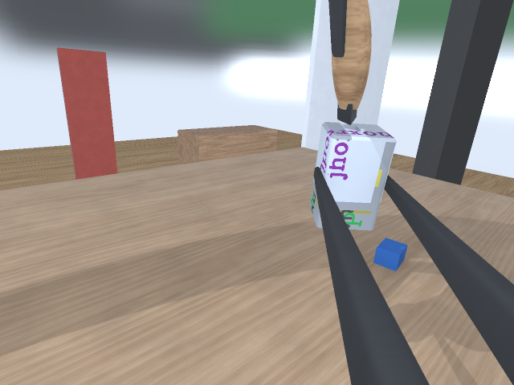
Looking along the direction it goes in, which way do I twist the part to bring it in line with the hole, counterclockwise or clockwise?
Twist it 31° counterclockwise.

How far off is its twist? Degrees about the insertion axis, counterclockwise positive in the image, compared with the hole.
-31

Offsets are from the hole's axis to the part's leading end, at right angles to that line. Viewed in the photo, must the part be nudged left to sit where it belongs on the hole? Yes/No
No

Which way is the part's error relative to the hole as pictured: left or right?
Left

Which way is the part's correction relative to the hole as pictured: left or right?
Right

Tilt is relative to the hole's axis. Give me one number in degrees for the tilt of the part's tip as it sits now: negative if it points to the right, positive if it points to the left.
-7°

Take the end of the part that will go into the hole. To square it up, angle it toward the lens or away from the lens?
Toward the lens

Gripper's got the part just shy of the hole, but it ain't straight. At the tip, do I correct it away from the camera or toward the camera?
Toward
